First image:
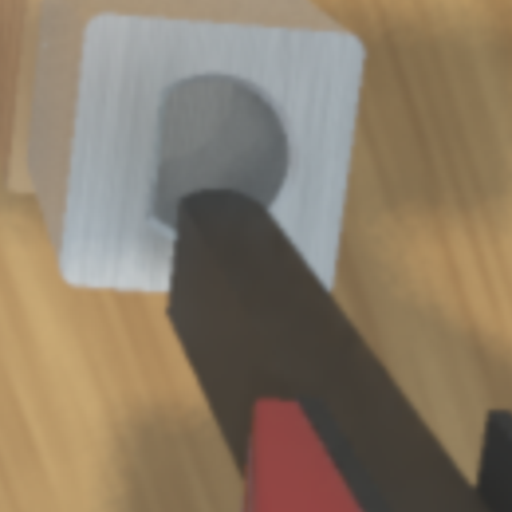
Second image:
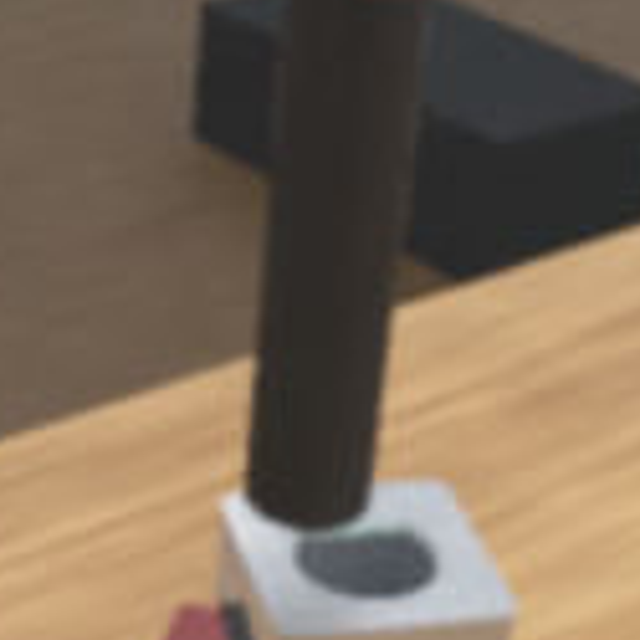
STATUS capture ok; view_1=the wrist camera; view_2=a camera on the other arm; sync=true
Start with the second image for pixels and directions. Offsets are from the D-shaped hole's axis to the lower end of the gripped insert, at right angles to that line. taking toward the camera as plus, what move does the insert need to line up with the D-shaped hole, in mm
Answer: -3 mm

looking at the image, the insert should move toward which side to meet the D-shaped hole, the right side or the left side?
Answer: the right side

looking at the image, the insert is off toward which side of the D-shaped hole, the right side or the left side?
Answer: the left side

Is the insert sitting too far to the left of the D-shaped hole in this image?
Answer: Yes
